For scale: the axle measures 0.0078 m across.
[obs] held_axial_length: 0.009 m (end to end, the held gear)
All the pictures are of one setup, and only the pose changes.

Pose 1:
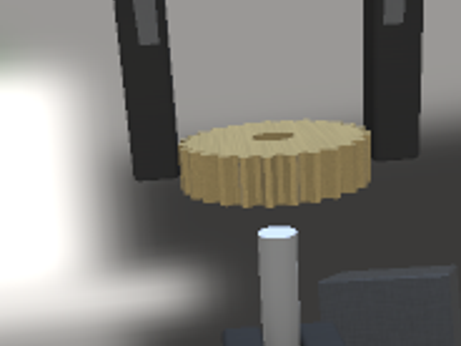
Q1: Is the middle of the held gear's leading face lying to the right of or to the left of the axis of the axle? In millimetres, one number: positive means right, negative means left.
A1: 0.0

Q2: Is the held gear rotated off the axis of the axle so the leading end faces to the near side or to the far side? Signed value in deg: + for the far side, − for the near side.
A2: 0.0

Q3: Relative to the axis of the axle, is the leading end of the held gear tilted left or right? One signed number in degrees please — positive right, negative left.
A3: 0.0

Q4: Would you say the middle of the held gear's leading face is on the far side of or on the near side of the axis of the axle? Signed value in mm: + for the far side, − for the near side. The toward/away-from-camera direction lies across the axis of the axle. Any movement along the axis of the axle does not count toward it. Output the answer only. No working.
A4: 0.0

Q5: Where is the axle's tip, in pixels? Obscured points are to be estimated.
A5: (277, 232)

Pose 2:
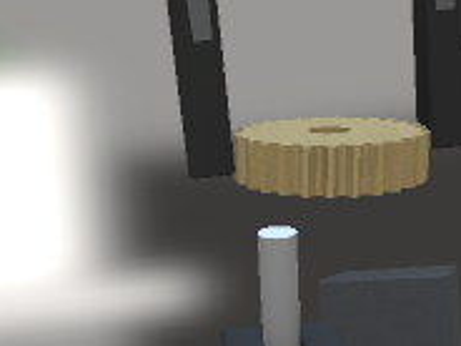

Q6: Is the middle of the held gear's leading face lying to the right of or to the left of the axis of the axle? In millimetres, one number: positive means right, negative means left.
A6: 10.3

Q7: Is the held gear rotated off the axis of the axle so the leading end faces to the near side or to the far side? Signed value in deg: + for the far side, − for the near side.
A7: -1.8

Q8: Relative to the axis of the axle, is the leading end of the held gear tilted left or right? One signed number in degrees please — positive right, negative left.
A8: -2.0

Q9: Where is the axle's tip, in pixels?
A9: (277, 232)

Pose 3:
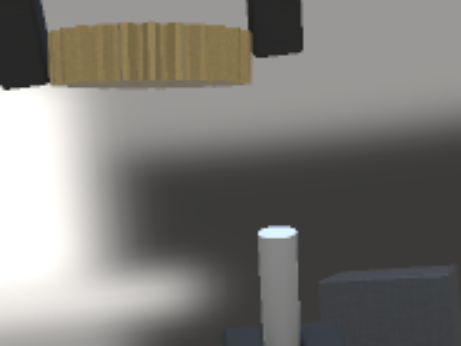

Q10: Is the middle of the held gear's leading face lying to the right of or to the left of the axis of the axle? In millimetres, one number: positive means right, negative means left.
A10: -22.0

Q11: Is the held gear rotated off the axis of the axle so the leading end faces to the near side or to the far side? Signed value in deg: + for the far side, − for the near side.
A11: -8.6

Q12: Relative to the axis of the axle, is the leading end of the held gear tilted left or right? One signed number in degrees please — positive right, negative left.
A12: -3.9

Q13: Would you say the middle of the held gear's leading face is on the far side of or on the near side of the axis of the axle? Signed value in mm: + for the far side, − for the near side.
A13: -2.7

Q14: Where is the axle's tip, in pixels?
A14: (277, 232)

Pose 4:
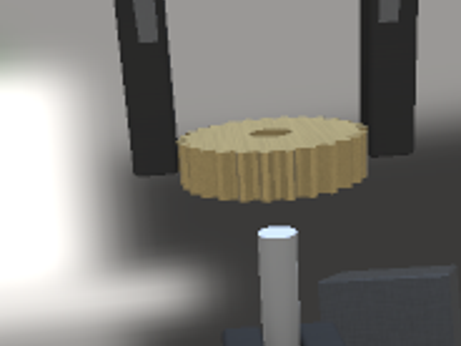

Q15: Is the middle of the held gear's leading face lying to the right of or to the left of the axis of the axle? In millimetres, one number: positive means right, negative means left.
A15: -0.5

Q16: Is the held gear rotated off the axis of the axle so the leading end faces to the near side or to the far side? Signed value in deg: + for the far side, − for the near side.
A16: 0.0

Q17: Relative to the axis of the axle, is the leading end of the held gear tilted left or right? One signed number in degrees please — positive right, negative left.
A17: 0.0

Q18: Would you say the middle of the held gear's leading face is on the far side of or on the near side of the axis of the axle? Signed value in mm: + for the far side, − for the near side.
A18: 2.5

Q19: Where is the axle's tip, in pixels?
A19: (277, 232)

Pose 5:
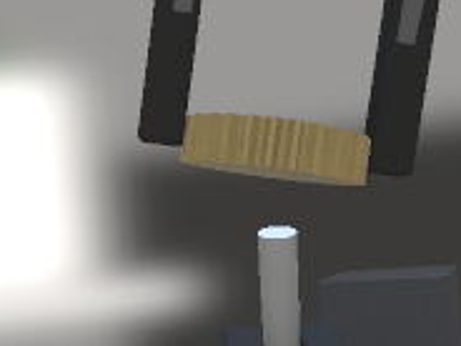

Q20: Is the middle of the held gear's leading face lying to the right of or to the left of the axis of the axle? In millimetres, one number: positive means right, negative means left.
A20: -0.6

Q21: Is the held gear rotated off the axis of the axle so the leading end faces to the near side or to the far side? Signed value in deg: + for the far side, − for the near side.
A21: -17.0

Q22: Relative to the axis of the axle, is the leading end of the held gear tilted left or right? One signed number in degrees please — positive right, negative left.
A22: -10.5

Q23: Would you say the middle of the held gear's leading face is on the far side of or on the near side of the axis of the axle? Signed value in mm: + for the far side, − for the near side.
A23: 2.9

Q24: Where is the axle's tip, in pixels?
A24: (277, 232)

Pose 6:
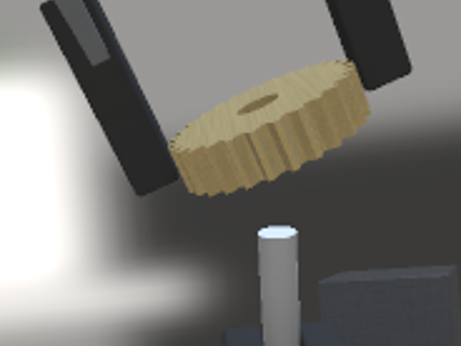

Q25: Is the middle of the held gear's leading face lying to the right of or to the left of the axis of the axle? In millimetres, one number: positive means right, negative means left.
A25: 0.4

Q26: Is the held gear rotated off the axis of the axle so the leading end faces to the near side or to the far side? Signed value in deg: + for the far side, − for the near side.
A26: 4.5

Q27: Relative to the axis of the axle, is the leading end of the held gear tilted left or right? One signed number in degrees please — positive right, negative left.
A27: 19.9

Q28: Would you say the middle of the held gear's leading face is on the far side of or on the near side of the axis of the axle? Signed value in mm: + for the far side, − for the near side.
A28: -3.8

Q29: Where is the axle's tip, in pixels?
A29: (277, 232)

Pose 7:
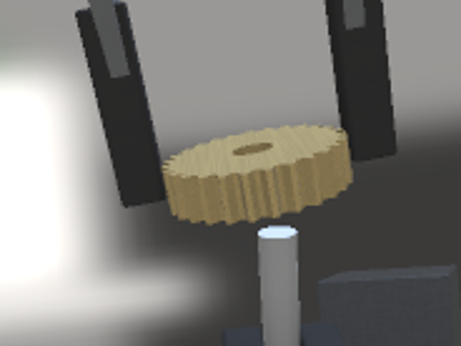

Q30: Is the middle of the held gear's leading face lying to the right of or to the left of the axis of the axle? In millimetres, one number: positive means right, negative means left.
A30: -3.1

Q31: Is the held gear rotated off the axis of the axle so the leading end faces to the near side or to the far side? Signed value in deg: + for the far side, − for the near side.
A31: 1.1

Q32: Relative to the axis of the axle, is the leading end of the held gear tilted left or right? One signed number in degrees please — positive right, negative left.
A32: 6.6

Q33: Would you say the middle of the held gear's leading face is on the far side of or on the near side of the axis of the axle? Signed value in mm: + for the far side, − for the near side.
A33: 2.0

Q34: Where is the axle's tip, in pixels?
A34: (277, 232)
